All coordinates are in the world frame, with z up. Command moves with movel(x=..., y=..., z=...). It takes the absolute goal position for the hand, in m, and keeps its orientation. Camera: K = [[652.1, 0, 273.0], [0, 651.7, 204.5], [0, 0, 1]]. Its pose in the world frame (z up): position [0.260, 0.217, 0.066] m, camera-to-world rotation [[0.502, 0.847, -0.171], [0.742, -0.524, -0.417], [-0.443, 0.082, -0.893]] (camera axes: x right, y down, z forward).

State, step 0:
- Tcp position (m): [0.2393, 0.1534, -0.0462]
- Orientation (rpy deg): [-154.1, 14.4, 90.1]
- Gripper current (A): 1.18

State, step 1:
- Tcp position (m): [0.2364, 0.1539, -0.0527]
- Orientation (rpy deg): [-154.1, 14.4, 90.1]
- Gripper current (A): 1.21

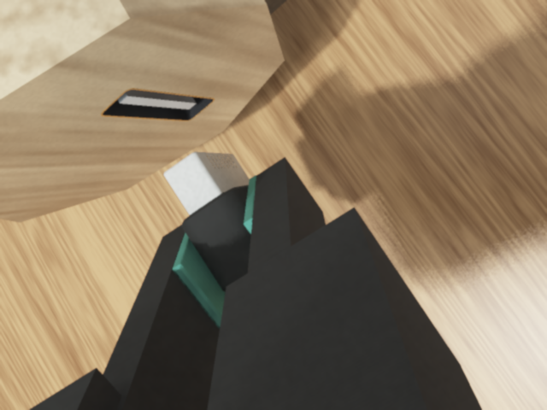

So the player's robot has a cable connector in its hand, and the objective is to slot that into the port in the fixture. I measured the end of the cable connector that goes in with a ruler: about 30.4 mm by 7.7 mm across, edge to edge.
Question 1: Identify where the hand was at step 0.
[0.2393, 0.1534, -0.0462]
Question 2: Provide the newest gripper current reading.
1.21 A
